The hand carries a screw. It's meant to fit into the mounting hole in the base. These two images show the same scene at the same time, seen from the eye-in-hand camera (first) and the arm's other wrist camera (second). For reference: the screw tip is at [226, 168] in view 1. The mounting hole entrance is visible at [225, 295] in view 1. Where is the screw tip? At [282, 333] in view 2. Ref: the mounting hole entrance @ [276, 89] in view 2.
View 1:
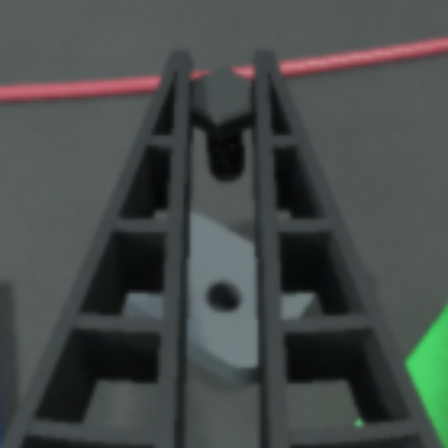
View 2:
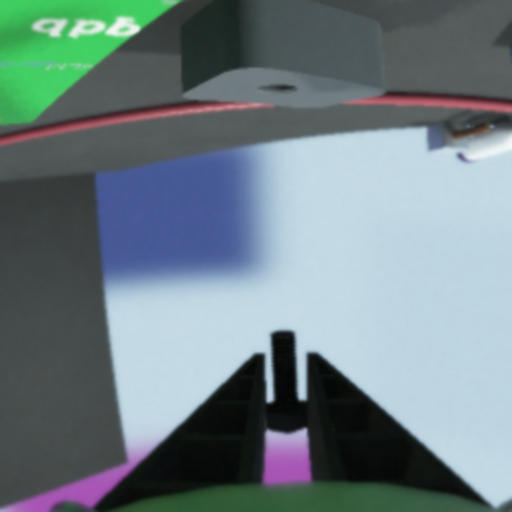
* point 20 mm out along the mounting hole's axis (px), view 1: [225, 259]
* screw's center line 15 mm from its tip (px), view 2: [285, 396]
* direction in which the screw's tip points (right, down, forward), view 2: [-0.08, -0.96, -0.29]
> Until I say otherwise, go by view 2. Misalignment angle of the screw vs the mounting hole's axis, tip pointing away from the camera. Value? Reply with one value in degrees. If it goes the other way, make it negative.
+1
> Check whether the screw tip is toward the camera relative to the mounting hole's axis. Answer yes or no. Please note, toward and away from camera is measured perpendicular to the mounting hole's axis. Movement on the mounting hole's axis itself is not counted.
no
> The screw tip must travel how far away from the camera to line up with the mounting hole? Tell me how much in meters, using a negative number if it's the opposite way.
-0.003
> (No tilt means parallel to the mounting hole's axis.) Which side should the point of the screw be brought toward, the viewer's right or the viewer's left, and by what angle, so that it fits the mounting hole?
The viewer's right, 2°
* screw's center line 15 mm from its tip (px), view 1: [223, 120]
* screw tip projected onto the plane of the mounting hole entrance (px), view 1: [225, 285]
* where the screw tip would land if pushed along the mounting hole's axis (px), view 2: [275, 92]
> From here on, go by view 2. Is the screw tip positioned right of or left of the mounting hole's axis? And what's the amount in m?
0.000 m
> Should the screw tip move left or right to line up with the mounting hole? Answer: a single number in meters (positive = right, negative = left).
0.000
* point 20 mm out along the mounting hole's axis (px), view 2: [280, 186]
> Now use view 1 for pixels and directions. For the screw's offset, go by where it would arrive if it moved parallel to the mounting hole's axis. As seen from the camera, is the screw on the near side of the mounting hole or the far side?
far
